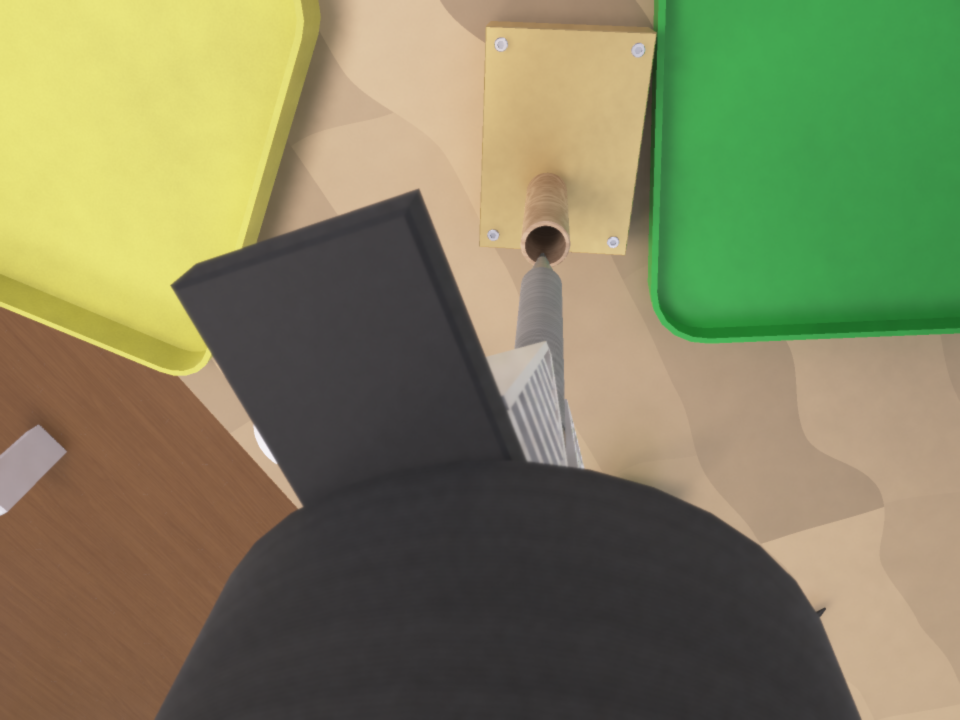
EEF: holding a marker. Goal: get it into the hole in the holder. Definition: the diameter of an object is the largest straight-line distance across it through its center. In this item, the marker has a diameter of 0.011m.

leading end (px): (542, 254)
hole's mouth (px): (545, 245)
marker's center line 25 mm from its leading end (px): (541, 288)
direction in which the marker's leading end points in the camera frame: [0.09, -0.49, 0.87]
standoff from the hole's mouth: 7.2 mm
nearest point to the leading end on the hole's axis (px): (545, 253)
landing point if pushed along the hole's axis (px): (542, 246)
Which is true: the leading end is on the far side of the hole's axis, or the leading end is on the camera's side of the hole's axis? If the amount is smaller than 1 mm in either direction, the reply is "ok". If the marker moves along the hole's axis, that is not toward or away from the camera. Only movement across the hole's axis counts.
ok
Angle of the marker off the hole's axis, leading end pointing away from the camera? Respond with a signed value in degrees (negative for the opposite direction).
0.0
